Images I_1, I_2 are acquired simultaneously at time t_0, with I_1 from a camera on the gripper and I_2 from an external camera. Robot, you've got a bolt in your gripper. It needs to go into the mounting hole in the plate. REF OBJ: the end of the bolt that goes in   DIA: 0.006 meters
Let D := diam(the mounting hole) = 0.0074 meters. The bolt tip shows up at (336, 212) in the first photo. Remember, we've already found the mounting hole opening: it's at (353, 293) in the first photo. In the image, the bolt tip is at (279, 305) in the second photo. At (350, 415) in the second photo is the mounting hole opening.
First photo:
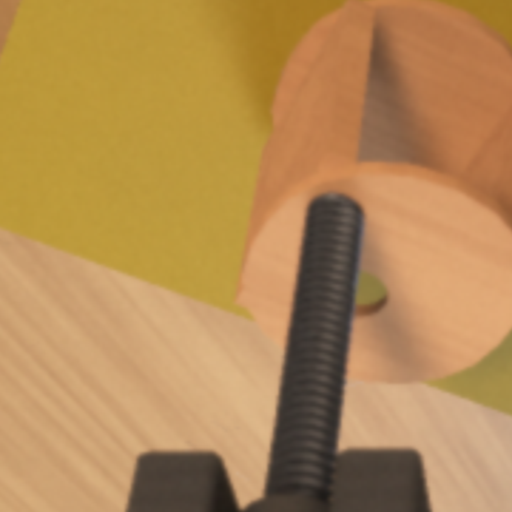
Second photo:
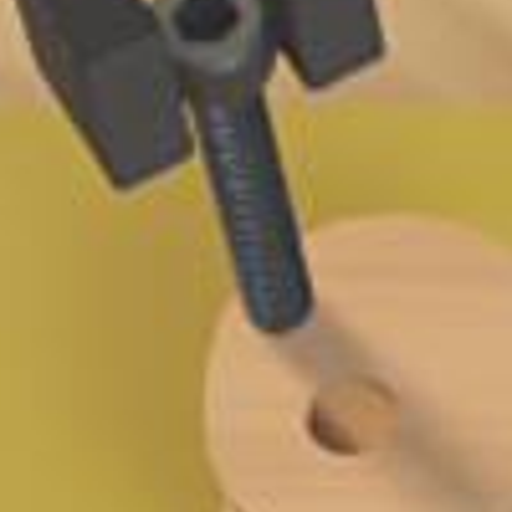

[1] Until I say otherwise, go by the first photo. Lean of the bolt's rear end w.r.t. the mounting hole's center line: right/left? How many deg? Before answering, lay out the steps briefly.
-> Tip at (336, 212)
30 mm back along its center line: (303, 451)
If it were straight, that would be at (303, 451)
The difference has a component of 0.0 px right
At about 11.64 px/mm, that's 0.0 / 11.64 = 0.0 mm
Its rear end leans asin(0.0 / 30) = 0° that way
So: 0°

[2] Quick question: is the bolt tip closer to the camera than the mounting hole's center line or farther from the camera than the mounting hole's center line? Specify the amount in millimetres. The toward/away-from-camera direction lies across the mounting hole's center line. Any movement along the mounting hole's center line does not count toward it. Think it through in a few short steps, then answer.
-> The first photo: tip at (336, 212), mounting hole at (353, 293)
The second photo: tip at (279, 305), mounting hole at (350, 415)
Let g be the gap along the axis, d the offset away from the first photo's camera, and s the offset to the right in the first photo
s ≈ -2.8 mm
In the first photo it looks -7.8 mm out along the axis: 0.73 g + 0.68 d + 0.01 s = -7.8
In the second photo it looks 10.0 mm out along the axis: 0.48 g - 0.87 d + 0.05 s = 10.0
Solving: g = 0.1 mm, d = -11.6 mm
So: Closer, 11.6 mm
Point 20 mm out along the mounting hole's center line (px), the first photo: (335, 442)
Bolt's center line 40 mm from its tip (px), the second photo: (212, 42)
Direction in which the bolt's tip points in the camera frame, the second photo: [-0.01, 0.49, 0.87]
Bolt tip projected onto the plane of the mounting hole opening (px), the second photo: (279, 306)
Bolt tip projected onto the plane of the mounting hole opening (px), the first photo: (336, 211)

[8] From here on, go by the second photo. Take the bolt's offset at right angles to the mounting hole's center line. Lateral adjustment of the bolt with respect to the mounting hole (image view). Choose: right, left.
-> Right

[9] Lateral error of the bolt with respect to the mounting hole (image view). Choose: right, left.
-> Left
